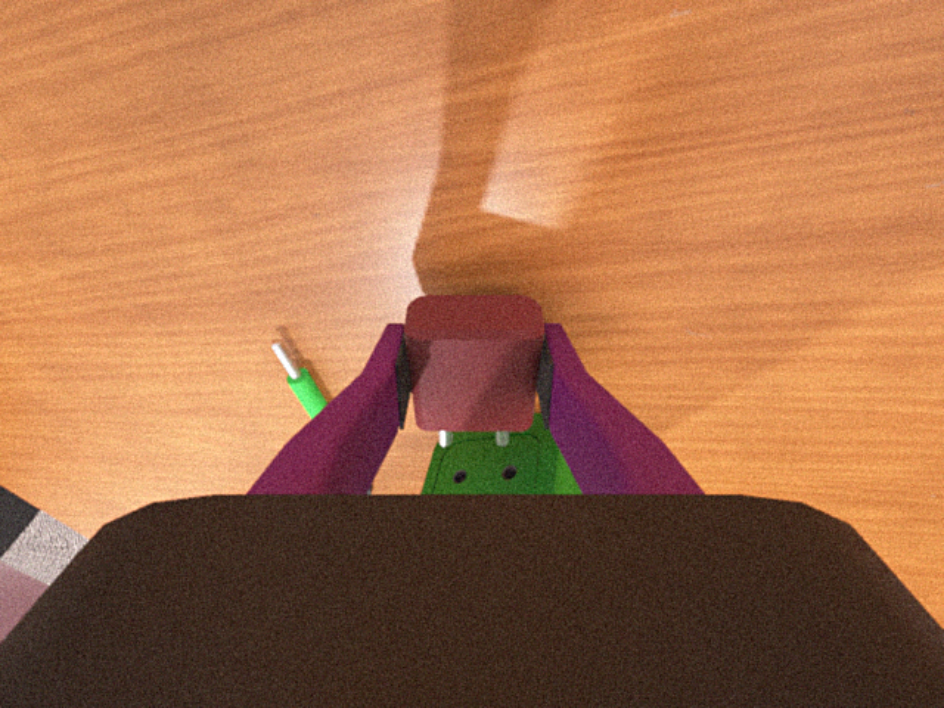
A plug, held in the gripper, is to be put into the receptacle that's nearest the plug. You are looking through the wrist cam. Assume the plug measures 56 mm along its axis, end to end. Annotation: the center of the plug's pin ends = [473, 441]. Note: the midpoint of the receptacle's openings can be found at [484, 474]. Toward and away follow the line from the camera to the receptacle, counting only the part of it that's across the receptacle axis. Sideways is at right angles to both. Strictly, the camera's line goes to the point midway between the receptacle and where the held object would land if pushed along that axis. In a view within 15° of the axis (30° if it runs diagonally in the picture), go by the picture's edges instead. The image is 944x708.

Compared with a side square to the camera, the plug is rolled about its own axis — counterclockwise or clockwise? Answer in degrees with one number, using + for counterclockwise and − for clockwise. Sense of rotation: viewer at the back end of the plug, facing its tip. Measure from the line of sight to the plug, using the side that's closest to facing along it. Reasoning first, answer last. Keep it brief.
Across its tip, its midline runs from [439, 441] to [508, 441]
Square to the camera, that would run from [439, 441] to [508, 441]
So it's rolled about 0°
Answer: 0

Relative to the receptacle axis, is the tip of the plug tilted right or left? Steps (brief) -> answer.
Tip at [473, 441]
50 mm back along its center line: [474, 329]
If it were straight, that would be at [395, 338]
The difference has a component of 66.2 px right
At about 3.64 px/mm, that's 66.2 / 3.64 = 18.2 mm
Its back end leans asin(18.2 / 50) = 21° that way, so its tip points left
Answer: left

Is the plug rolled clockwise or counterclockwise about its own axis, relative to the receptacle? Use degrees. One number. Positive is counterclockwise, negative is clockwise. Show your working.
Across its tip, its midline runs from [439, 441] to [508, 441]
Matched to the receptacle, that would run from [440, 435] to [507, 447]
So it's rolled about 12° counterclockwise
Answer: 12

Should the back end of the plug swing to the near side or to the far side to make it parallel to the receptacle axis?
far side

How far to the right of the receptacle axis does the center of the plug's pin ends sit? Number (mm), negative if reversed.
4.1

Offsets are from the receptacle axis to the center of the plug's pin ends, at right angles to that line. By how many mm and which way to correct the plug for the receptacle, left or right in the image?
4.1 mm left

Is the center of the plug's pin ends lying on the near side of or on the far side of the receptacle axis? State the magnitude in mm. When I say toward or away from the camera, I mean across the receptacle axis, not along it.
4.7 mm to the far side
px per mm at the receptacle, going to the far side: 2.2
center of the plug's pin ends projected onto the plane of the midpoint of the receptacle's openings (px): [487, 459]
